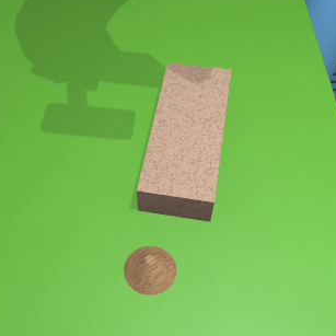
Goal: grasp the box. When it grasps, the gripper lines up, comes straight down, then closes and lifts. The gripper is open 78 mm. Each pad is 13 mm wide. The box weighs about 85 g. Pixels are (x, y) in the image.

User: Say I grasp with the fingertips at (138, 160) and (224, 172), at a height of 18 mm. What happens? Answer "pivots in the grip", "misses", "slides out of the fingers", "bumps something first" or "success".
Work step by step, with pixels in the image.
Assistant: Way in: clear.
The fingers overlap it by 15 mm from their tips.
Width at the pads: 64 mm
Once gripped, the pads press on it head-on.
Weight: about 85 g
Center of mass: (187, 136), 37 mm horizontally from the middle of where it's gripped
The pads can hold that.
Answer: success
